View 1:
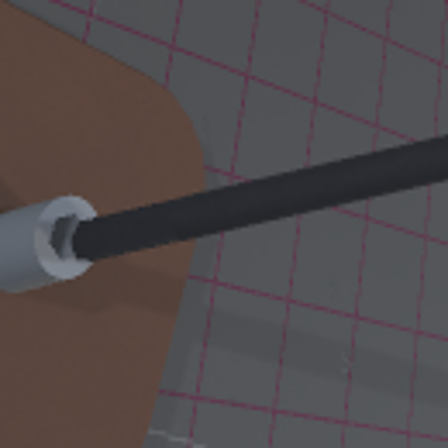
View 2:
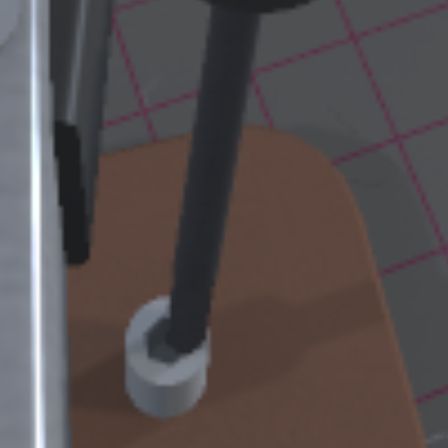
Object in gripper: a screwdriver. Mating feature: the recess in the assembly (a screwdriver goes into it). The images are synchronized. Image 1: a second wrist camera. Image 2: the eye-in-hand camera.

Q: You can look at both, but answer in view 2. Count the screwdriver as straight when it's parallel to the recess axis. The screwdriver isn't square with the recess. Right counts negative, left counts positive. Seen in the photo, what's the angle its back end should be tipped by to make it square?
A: 3.5°
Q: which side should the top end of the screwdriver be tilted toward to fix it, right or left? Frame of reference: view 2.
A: left
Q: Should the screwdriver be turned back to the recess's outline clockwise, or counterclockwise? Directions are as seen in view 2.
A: counterclockwise
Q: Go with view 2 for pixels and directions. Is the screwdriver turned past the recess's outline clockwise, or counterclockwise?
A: clockwise
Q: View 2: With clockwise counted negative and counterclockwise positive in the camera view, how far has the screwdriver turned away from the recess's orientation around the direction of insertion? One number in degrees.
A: -15.8°
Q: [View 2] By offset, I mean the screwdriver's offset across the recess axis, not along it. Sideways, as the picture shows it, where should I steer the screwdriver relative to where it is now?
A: Further left
